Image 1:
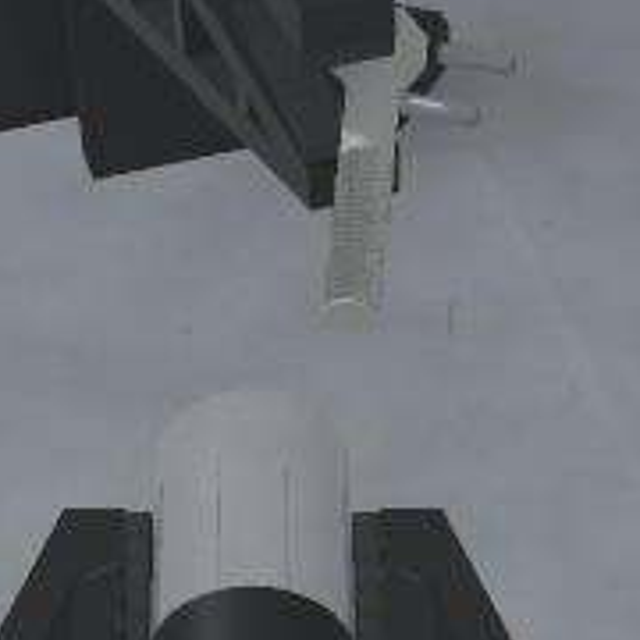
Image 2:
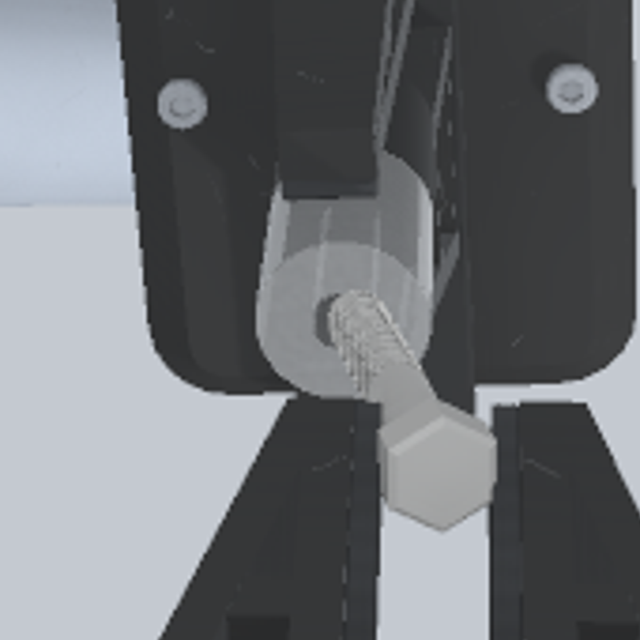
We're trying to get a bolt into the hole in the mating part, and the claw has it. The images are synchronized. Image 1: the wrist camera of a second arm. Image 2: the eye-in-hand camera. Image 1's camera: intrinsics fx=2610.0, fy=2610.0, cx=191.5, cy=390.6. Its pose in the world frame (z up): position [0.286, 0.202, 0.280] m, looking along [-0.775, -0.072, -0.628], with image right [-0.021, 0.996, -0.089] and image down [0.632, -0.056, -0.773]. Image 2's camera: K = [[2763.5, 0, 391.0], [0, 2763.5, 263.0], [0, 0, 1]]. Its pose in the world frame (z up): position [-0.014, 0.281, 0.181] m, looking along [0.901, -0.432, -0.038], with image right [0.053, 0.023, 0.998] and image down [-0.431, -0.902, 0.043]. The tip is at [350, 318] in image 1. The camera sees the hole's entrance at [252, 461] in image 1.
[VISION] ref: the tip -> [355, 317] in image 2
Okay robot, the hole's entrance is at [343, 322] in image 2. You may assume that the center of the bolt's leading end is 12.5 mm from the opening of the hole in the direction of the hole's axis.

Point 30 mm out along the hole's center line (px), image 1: [252, 184]
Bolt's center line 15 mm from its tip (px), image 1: [367, 151]
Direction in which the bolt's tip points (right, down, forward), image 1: [-0.12, 0.80, -0.58]
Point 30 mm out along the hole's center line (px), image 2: [324, 545]
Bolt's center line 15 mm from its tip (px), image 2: [402, 401]
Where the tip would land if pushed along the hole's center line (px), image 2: [362, 236]
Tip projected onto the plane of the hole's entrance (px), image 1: [355, 442]
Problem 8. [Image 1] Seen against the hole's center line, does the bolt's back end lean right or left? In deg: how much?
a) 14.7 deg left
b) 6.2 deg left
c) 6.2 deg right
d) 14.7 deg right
c
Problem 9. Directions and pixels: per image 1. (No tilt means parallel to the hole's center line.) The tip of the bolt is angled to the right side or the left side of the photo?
It is angled to the left side.
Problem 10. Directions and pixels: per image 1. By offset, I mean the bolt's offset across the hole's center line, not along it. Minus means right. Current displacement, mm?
-7 mm
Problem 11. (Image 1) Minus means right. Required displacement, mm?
7 mm
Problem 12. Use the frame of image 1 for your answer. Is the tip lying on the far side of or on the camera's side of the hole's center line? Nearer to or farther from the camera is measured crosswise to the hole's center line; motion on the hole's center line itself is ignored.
Camera's side
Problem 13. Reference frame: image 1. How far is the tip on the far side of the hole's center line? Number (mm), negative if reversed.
-1
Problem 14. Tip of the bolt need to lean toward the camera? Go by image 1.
Yes
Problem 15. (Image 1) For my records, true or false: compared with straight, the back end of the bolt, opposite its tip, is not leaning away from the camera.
True
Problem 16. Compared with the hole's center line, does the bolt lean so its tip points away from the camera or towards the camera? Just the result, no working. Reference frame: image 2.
Away
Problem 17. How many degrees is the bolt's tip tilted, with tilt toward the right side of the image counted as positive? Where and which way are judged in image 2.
-12.1°
